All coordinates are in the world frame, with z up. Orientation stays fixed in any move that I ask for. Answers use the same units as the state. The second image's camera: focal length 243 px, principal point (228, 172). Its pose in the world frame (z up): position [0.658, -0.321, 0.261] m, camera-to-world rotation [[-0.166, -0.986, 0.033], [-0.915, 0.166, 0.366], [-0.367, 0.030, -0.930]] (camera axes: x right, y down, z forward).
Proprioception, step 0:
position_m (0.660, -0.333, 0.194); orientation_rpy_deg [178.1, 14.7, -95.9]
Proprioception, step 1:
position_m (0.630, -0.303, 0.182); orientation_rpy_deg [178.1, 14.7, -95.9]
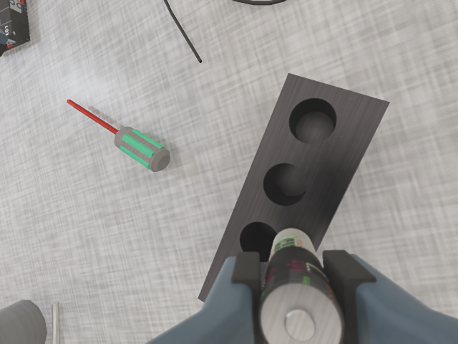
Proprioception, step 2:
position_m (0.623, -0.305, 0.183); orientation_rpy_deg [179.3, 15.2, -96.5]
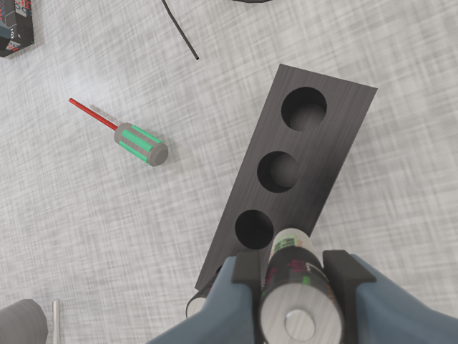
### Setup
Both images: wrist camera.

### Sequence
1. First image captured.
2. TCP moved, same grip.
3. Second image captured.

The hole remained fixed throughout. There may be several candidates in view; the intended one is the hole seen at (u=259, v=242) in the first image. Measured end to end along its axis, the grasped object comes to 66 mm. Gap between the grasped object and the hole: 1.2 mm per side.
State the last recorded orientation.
[179.3, 15.2, -96.5]
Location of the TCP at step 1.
(0.630, -0.303, 0.182)
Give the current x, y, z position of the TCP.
(0.623, -0.305, 0.183)
